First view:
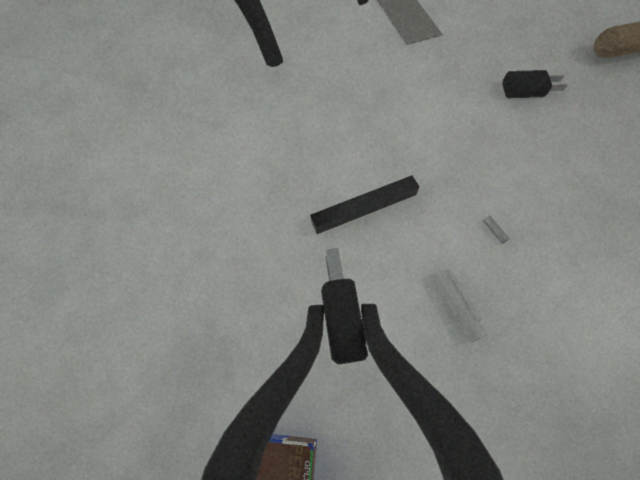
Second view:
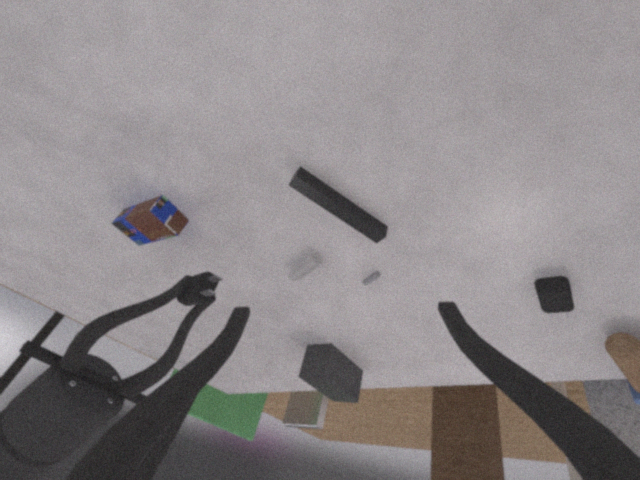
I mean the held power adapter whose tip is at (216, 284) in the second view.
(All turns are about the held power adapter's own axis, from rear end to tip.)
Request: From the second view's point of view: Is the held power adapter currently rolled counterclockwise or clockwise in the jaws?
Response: Counterclockwise
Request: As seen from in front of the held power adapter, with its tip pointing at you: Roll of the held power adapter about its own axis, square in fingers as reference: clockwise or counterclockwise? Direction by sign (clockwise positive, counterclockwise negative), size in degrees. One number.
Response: -5
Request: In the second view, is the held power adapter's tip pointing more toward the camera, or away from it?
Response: Toward
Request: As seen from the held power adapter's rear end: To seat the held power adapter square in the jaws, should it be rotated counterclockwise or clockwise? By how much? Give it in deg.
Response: Counterclockwise, 5 degrees
